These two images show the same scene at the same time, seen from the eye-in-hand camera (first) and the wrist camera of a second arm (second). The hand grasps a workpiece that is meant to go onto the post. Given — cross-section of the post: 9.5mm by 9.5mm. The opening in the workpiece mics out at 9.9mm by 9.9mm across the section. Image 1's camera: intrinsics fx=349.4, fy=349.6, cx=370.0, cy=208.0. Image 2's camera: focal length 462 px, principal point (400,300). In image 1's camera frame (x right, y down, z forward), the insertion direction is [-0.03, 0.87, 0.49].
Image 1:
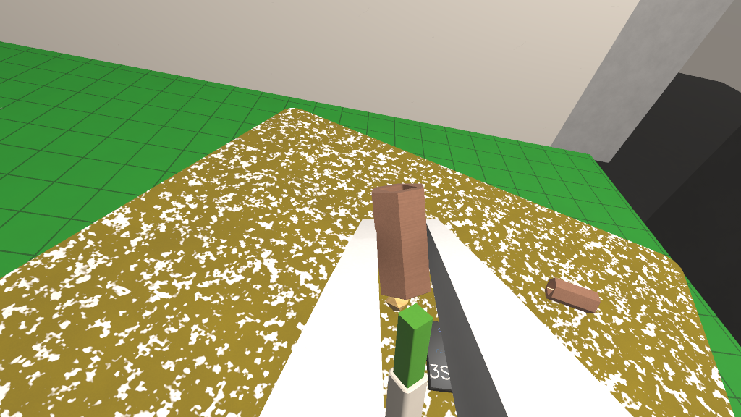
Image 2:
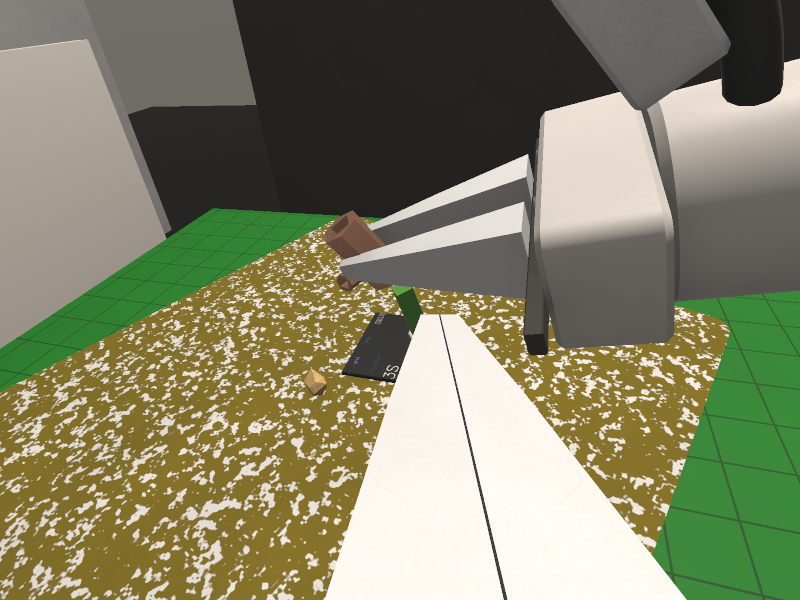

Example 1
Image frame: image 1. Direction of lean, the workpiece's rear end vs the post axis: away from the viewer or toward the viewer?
Away
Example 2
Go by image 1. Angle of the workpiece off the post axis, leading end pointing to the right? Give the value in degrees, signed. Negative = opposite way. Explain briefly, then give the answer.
Leading end at (405,287)
30 mm back along its center line: (398,206)
If it were straight, that would be at (412,215)
The difference has a component of 15.7 px to the left
At about 3.05 px/mm, that's 15.7 / 3.05 = 5.1 mm
Its rear end leans asin(5.1 / 30) = 10° that way, so its leading end points to the right
=> 10
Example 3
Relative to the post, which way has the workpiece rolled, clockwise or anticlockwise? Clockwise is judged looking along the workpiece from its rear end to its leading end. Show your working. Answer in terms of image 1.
Across its leading end, its midline runs from (382,294) to (426,280)
Matched to the post, that would run from (385,296) to (424,279)
So it's rolled about 9° clockwise
=> Clockwise
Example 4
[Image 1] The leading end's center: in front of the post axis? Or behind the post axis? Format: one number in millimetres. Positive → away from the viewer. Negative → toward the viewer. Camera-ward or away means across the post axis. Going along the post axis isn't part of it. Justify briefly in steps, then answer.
Image 1: leading end at (405,287), post at (415,315)
Image 2: leading end at (388,275), post at (401,287)
Let g be the gap along the axis, d the offset away from image 1's camera, and s the offset to the right in image 1
s ≈ -4.8 mm
In image 1 it looks 9.0 mm out along the axis: 0.7 g + 0.71 d + 0.02 s = 9.0
In image 2 it looks -3.8 mm across the axis (right is positive): -0.78 d + 0.63 s = -3.8
Solving: g = 12.0 mm, d = 1.0 mm
=> 1.0
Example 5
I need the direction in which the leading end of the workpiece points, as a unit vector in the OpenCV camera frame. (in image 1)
[0.09, 0.97, 0.21]
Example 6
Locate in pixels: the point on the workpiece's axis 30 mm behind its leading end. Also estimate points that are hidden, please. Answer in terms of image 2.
(348,235)
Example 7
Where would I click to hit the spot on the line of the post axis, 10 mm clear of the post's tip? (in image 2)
(395,272)
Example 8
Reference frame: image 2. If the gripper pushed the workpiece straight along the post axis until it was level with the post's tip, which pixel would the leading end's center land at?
(396,293)
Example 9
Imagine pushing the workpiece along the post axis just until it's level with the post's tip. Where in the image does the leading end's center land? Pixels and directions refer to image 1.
(402,311)
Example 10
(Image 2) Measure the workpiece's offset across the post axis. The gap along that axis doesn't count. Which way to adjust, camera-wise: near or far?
Far.
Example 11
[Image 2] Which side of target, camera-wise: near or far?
Near.
